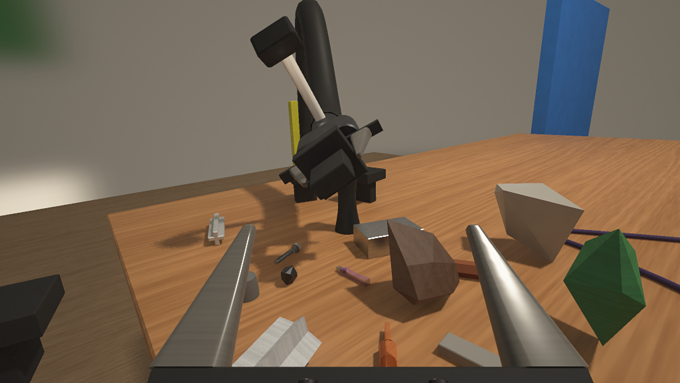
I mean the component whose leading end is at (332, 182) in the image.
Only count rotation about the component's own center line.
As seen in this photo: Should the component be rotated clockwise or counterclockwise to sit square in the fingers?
clockwise
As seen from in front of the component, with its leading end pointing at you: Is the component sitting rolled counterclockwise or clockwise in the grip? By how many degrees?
counterclockwise, 6.5°
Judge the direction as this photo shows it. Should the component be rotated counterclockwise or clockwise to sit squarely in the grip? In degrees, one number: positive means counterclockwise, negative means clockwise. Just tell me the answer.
-6.5
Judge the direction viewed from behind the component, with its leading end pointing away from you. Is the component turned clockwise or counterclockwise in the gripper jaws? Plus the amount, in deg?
clockwise, 6.5°
